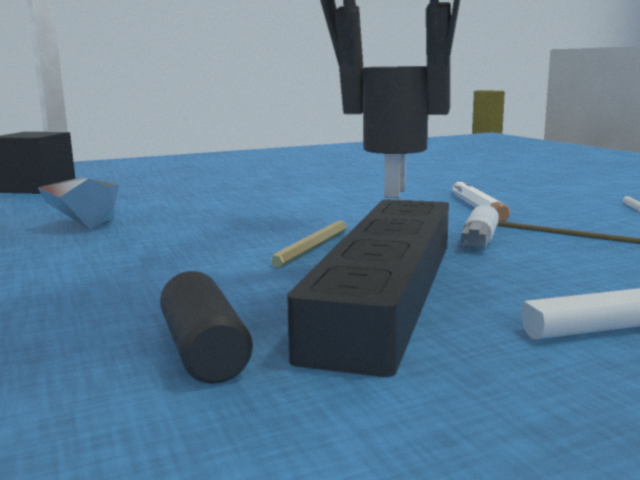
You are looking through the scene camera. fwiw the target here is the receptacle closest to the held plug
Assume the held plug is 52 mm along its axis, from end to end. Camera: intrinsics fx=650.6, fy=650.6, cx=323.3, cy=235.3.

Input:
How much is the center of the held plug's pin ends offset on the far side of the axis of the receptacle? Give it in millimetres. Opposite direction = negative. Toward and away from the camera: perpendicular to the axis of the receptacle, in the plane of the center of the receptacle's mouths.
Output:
+0.2
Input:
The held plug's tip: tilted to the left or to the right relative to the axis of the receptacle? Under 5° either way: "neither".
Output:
neither
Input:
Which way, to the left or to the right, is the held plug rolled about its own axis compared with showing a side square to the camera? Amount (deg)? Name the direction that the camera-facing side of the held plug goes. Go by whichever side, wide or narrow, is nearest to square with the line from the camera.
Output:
Left, 10.3°
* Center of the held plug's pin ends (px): (394, 194)
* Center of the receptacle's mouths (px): (394, 226)
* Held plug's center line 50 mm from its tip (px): (396, 72)
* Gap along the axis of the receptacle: 14.0 mm
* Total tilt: 0.2°
